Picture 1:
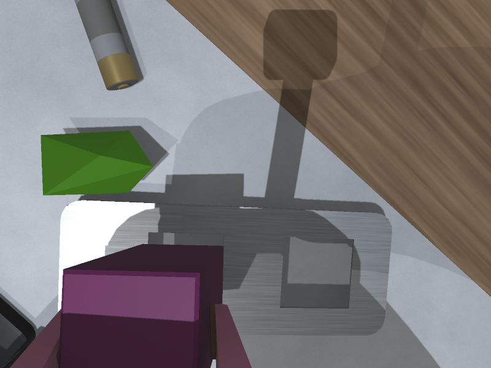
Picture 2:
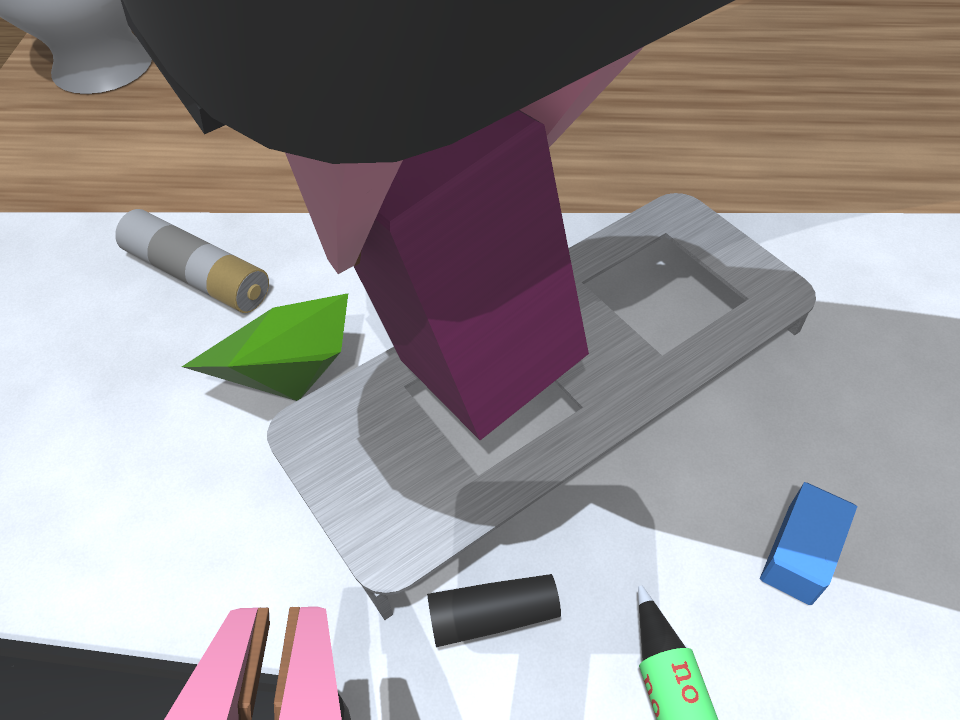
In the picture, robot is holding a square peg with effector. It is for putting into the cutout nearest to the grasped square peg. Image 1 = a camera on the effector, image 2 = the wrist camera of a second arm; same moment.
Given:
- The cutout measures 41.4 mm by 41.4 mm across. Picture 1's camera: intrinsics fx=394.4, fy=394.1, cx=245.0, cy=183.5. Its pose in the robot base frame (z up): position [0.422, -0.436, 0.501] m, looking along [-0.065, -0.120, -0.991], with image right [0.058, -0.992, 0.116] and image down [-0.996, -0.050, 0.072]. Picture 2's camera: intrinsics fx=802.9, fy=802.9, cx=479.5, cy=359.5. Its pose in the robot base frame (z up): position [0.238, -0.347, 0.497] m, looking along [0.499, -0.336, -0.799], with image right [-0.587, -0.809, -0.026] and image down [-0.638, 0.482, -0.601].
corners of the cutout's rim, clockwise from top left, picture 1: [148, 232], [224, 234], [220, 307], [145, 306]
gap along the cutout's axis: 21.9 mm
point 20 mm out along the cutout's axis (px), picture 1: [183, 281]
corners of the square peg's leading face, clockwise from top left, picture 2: [407, 362], [502, 291], [583, 356], [481, 437]
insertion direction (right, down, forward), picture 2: [0.03, 0.60, 0.80]
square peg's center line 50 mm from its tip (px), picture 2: [451, 241]

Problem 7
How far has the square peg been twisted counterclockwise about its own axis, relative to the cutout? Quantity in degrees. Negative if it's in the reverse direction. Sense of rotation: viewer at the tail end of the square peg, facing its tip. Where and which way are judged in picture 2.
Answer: 2

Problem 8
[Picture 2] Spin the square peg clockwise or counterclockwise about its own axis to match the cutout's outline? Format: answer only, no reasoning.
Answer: clockwise
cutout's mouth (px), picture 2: [492, 396]
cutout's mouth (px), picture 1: [184, 270]
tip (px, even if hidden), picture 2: [492, 359]

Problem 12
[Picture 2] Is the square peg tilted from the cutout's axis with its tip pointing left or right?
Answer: right

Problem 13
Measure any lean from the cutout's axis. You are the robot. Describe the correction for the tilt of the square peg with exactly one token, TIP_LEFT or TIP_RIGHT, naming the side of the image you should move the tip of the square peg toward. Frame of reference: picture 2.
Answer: TIP_LEFT
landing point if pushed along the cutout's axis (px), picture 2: [493, 400]
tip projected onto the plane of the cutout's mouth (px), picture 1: [183, 272]
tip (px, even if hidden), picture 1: [182, 285]
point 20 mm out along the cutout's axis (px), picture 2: [491, 359]
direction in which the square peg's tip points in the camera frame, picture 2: [0.22, 0.59, 0.77]

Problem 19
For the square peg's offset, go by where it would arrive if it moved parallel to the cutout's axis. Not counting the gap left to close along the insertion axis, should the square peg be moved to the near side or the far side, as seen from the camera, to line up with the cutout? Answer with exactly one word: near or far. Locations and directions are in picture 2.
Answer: far
